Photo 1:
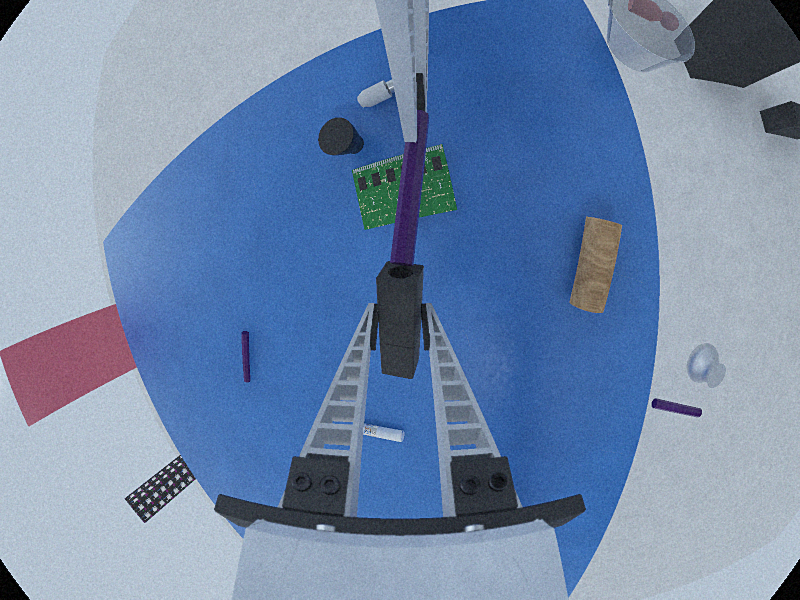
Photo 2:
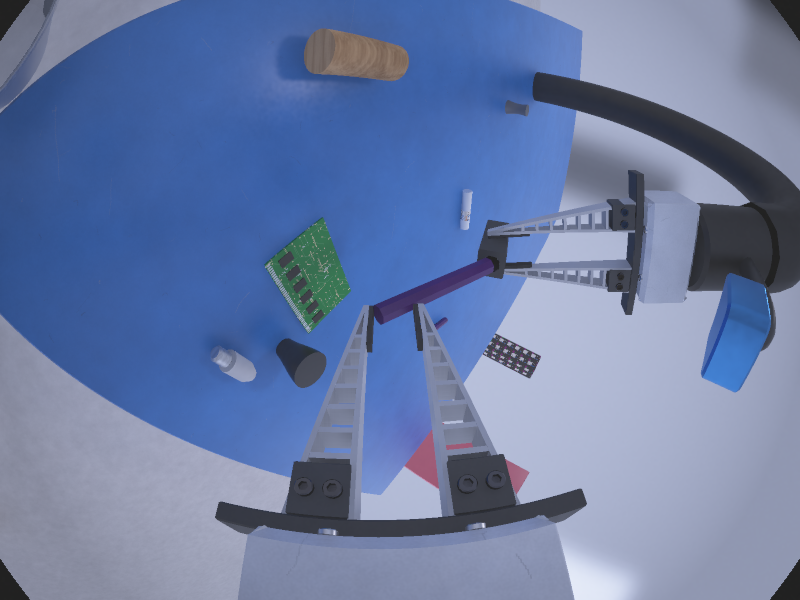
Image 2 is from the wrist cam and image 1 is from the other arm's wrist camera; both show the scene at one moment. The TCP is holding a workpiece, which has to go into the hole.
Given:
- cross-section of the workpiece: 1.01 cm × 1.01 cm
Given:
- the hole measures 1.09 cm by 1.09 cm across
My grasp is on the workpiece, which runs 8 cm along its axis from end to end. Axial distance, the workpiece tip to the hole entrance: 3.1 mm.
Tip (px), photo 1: (401, 264)
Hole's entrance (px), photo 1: (400, 271)
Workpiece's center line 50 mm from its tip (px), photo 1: (413, 164)
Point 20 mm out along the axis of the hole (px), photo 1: (400, 230)
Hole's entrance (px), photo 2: (490, 264)
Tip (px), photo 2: (487, 265)
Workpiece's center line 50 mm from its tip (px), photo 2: (426, 293)
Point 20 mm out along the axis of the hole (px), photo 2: (487, 279)
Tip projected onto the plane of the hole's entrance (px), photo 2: (487, 263)
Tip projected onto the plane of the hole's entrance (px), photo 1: (401, 269)

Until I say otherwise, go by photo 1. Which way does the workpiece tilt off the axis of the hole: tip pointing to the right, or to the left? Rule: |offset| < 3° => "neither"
Left

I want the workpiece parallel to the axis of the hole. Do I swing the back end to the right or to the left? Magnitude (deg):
Left, 7°

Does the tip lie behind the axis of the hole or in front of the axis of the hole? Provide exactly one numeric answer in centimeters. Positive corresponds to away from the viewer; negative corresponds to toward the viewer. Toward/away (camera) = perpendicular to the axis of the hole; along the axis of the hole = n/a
0.19

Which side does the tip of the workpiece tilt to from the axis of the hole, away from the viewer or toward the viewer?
Toward

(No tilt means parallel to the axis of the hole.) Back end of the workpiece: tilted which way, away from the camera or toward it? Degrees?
Away from the camera, 34°

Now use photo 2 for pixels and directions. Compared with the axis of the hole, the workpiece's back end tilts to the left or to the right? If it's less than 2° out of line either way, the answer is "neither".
Left
